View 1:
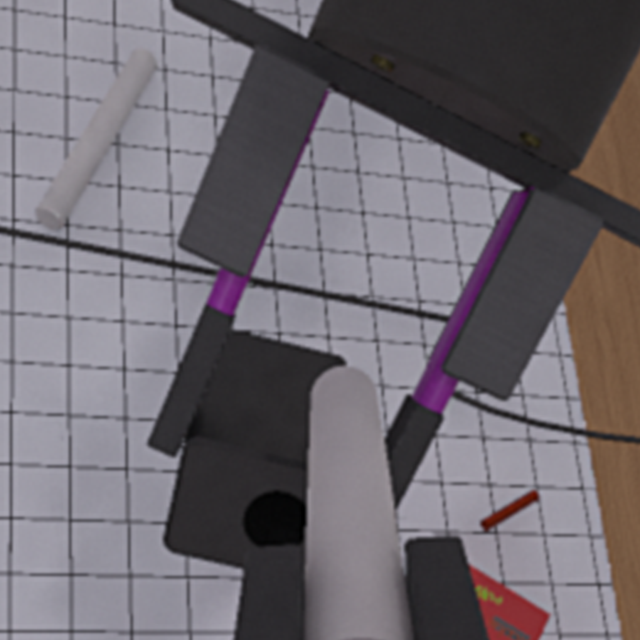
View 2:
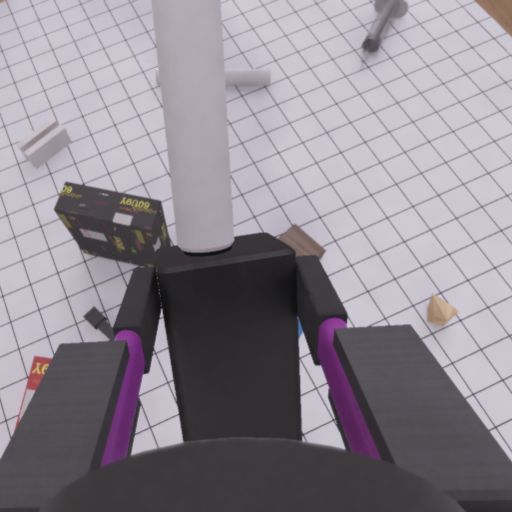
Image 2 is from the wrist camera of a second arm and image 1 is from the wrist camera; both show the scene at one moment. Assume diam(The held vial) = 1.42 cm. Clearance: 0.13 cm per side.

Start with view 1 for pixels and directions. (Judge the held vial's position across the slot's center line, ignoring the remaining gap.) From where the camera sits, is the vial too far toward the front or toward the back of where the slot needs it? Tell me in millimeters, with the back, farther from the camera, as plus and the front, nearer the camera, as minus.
-34 mm

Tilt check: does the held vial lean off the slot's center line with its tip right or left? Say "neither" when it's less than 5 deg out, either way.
neither

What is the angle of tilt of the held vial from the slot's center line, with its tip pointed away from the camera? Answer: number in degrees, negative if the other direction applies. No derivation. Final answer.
1.1

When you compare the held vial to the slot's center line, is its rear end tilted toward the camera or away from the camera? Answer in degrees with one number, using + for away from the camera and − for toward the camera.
-1.1
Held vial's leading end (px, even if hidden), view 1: (344, 397)
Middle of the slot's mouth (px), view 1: (277, 522)
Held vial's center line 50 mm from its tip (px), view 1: (349, 486)
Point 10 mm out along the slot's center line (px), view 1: (276, 540)
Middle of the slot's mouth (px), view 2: (207, 249)
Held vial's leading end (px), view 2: (206, 245)
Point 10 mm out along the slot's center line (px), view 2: (204, 220)
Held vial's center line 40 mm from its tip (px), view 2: (191, 64)
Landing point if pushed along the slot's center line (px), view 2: (210, 284)
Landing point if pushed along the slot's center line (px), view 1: (342, 381)
